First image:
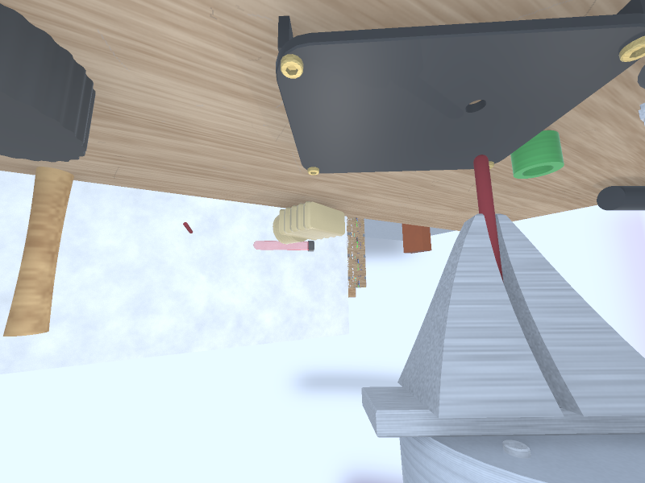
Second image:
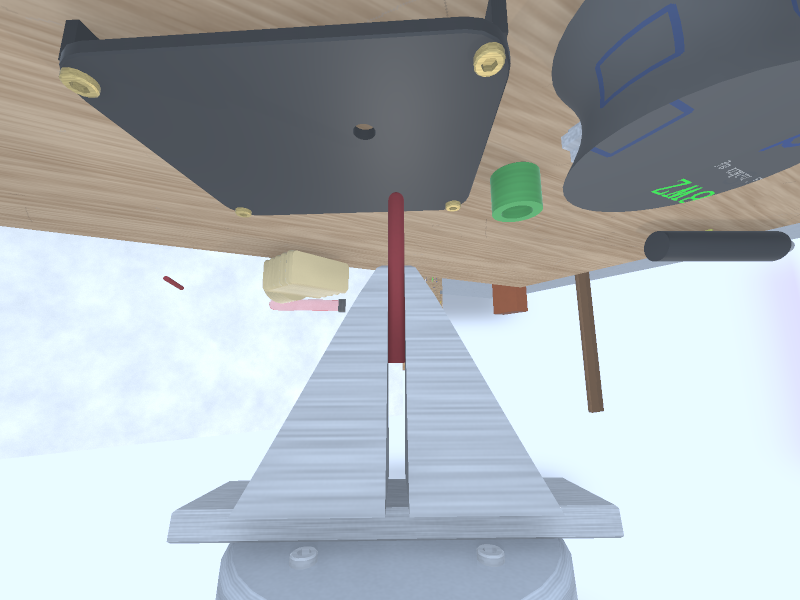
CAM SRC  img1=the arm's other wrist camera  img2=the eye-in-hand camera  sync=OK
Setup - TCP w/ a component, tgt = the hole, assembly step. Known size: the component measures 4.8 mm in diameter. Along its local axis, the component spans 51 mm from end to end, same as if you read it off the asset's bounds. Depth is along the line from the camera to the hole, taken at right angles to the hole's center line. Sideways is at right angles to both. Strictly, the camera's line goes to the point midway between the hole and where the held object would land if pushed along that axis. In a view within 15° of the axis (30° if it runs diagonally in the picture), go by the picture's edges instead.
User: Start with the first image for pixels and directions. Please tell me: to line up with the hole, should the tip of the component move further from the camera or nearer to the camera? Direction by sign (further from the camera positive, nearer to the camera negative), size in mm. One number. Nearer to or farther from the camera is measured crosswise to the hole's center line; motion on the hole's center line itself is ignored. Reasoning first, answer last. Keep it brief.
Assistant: The first image: tip at [480, 155], hole at [475, 106]
The second image: tip at [396, 193], hole at [364, 132]
Let g be the gap along the axis, d the offset away from the first image's camera, and s the offset to the right in the first image
s ≈ -0.4 mm
In the first image it looks 17.4 mm out along the axis: 0.84 g + 0.54 d = 17.4
In the second image it looks 9.9 mm across the axis (right is positive): 0.67 d + 0.75 s = 9.9
Solving: g = 10.9 mm, d = 15.2 mm
=> -15.2
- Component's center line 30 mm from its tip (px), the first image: [489, 232]
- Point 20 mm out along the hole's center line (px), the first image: [482, 161]
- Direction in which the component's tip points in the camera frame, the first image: [-0.01, -0.99, 0.16]
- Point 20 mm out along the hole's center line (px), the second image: [363, 201]
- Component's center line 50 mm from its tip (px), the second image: [396, 359]
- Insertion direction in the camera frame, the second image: [-0.01, -0.99, 0.16]
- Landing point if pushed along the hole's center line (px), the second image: [395, 160]
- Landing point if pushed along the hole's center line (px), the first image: [477, 129]
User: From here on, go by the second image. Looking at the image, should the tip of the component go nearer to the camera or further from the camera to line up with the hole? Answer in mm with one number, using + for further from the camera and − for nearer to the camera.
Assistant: -12.2
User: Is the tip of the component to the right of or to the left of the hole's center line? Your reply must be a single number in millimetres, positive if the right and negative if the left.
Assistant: 9.2
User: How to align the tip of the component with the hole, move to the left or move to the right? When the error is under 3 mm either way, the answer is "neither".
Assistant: Left
